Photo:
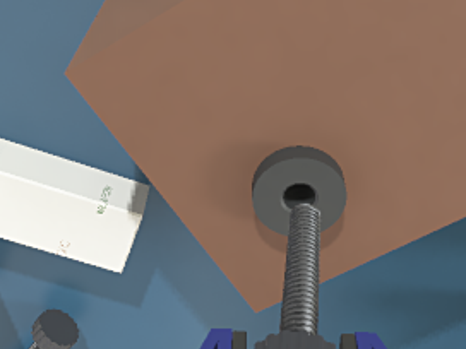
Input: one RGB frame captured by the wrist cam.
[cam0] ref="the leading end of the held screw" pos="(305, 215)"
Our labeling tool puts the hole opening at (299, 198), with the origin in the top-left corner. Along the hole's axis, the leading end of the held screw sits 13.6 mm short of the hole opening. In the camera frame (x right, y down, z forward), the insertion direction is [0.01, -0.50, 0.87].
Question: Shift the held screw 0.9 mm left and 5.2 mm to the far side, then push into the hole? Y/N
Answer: No. Tilt the held screw's tail end 5 degrees right, pivoting on its tip. Then make that move, and slide it straight in.

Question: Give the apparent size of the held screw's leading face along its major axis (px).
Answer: 31

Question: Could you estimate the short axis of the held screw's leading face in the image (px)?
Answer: 25

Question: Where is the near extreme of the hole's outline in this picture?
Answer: (298, 185)

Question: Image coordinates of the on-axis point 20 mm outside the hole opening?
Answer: (305, 258)

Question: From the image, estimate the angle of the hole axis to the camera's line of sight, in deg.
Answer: 34

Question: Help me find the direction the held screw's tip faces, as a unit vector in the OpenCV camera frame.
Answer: [0.10, -0.50, 0.86]

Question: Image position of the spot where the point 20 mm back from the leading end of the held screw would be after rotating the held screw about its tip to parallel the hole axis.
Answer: (312, 284)

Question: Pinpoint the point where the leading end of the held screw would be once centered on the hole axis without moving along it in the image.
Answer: (303, 237)

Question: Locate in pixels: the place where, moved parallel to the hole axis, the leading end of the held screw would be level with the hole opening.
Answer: (301, 177)
